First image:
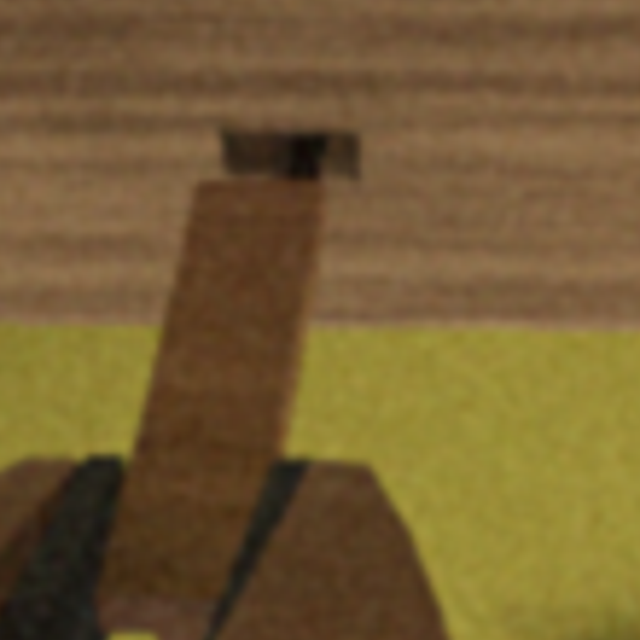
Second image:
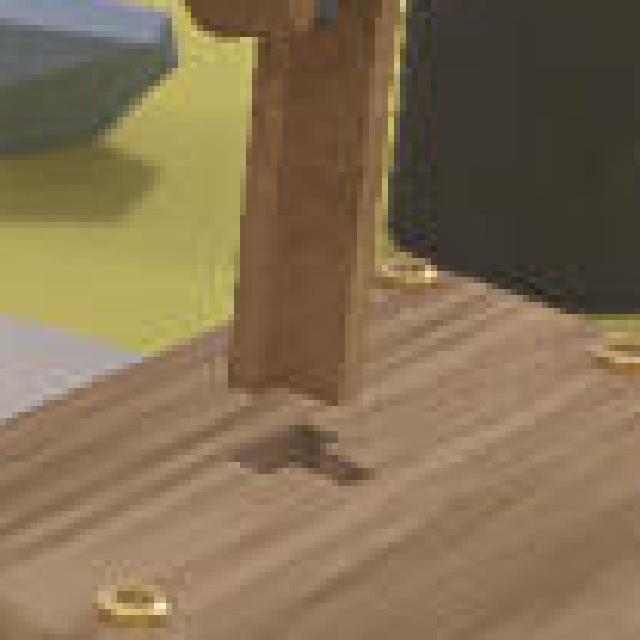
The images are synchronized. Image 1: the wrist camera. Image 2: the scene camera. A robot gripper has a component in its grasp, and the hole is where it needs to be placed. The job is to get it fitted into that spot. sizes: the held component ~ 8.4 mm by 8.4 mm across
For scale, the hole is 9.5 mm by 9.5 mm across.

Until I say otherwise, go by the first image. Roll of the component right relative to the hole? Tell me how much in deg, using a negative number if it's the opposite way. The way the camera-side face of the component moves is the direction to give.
0

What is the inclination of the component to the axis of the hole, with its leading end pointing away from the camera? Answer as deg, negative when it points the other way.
0

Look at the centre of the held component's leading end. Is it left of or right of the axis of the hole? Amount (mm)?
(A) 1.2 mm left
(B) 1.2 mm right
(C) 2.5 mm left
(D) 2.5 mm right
A

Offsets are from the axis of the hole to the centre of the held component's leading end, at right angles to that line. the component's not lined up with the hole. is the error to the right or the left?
to the left
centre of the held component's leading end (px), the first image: (267, 231)
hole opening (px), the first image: (294, 187)
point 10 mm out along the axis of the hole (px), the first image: (276, 276)
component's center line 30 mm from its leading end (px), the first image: (203, 538)
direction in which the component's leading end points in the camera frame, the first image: [0.00, -0.64, 0.77]
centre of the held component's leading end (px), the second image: (304, 386)
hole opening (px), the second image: (313, 459)
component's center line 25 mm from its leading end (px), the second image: (335, 72)
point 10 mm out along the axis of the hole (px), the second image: (325, 339)
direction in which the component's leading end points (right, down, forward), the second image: [-0.06, 0.89, 0.45]
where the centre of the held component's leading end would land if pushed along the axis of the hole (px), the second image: (297, 459)
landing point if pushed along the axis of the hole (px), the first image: (278, 177)
